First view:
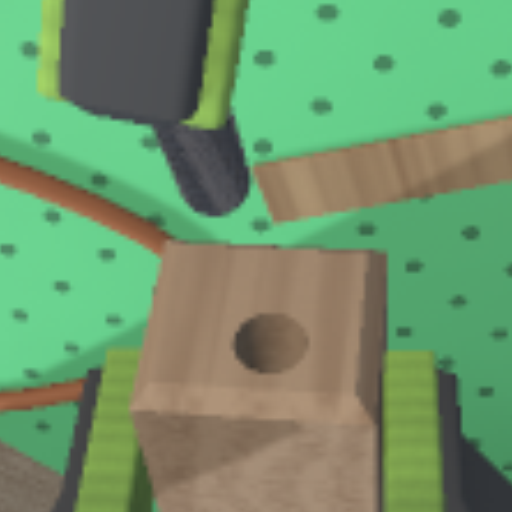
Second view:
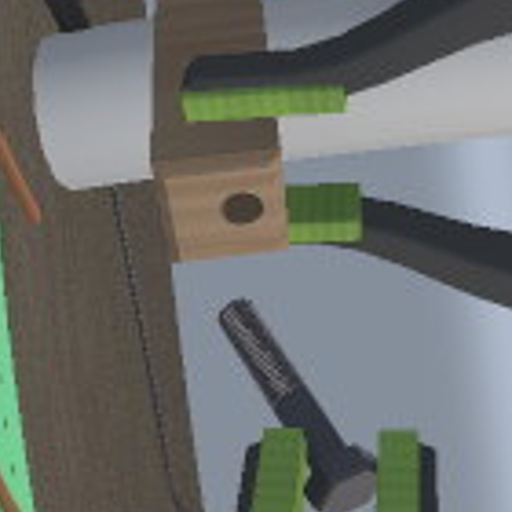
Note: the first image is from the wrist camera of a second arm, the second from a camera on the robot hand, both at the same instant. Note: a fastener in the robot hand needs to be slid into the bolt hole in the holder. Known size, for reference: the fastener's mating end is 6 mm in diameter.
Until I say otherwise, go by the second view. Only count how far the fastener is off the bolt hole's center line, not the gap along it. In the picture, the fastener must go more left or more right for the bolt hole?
More right
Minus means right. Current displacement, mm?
2 mm
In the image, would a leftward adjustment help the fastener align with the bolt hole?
No
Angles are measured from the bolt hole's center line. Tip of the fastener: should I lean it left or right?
Right.
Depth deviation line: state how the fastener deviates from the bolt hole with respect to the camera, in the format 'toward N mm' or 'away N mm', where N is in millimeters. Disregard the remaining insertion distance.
away 4 mm
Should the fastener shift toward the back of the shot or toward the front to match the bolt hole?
Toward the front
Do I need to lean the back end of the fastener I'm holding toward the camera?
No.
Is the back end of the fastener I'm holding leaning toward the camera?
Yes.
